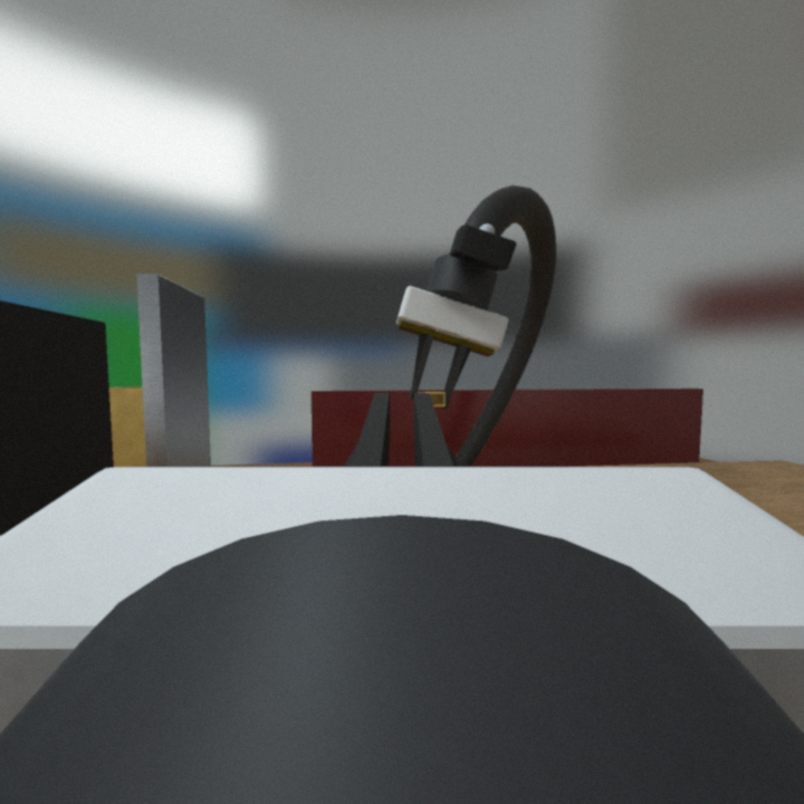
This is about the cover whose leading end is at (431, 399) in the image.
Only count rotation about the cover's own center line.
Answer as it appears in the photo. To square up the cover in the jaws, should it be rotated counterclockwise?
no
